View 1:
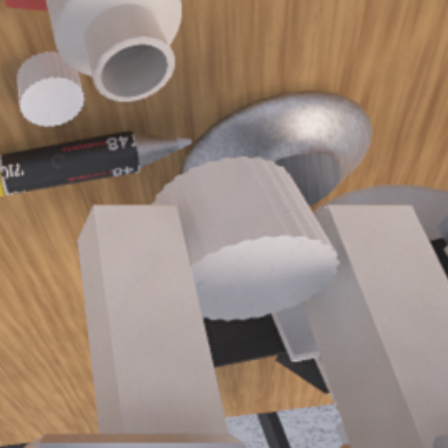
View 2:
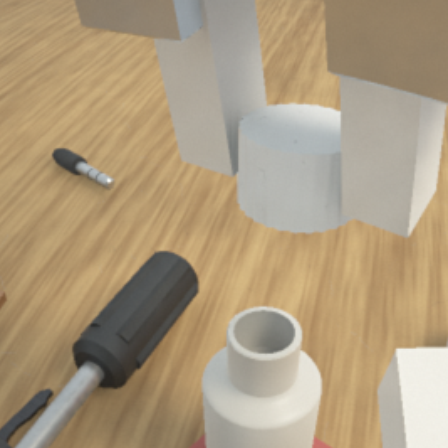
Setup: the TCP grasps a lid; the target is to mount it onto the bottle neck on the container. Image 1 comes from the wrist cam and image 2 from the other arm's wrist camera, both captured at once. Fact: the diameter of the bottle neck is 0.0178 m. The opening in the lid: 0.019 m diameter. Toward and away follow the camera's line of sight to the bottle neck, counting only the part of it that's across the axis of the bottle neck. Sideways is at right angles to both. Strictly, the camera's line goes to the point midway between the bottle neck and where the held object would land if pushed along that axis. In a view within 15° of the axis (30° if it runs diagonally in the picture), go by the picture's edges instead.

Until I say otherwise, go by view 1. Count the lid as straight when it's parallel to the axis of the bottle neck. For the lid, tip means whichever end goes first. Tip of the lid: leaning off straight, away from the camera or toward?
Away
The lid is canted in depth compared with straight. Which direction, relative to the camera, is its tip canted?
Away from the camera
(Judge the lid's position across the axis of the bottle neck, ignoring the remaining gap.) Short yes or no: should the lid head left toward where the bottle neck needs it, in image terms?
Yes
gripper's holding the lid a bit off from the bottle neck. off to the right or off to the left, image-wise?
to the right
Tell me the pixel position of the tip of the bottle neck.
[134, 72]
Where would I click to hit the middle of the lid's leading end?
[219, 204]
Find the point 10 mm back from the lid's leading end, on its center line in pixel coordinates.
[240, 253]
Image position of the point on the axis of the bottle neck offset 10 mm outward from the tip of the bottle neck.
[145, 101]
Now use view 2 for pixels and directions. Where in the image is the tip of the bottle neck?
[264, 331]
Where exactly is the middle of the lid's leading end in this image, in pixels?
[297, 200]
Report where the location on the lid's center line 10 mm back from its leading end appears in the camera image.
[301, 153]
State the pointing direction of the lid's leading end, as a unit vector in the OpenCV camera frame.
[-0.03, 0.78, 0.63]
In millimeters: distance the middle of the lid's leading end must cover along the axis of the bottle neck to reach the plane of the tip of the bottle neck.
37.9 mm
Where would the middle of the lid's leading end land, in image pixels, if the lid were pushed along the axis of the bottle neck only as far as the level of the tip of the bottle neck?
[286, 339]
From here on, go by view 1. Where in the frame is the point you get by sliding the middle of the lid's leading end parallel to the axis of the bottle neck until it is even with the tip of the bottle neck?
[160, 69]
